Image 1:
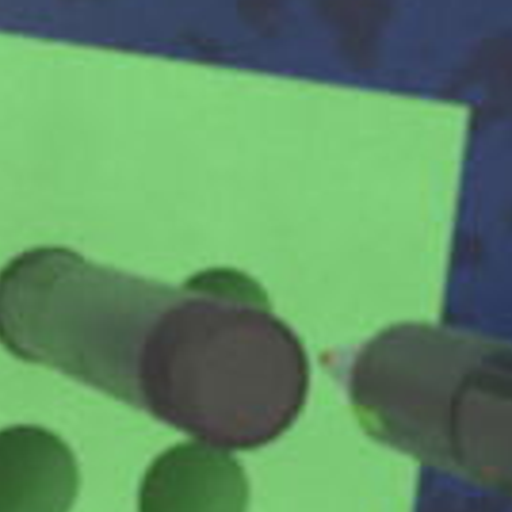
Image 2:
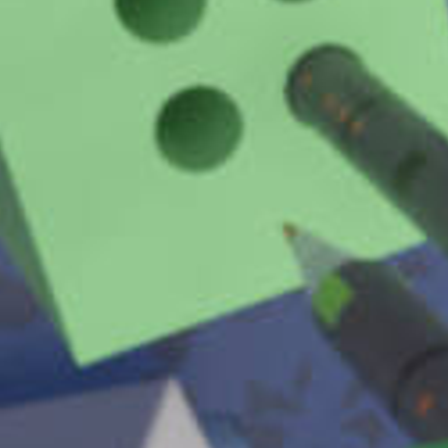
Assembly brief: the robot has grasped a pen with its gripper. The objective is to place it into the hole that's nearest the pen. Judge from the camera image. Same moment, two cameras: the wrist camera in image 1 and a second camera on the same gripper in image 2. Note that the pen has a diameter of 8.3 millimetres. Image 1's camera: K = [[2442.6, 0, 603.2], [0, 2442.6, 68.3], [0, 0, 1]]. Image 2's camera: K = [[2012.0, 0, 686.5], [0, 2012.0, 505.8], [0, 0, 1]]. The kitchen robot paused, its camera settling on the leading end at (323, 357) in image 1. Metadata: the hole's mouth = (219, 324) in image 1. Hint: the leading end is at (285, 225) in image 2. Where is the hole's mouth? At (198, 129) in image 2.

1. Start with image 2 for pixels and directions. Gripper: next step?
It's lined up and straight, so guide it straight in.
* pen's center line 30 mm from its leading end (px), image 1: (482, 408)
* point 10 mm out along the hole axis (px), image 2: (230, 163)
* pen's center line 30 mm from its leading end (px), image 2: (414, 364)
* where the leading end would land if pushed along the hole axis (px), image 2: (197, 129)
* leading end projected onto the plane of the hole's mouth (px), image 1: (220, 324)
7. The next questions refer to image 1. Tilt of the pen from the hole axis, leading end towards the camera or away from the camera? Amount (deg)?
0 degrees
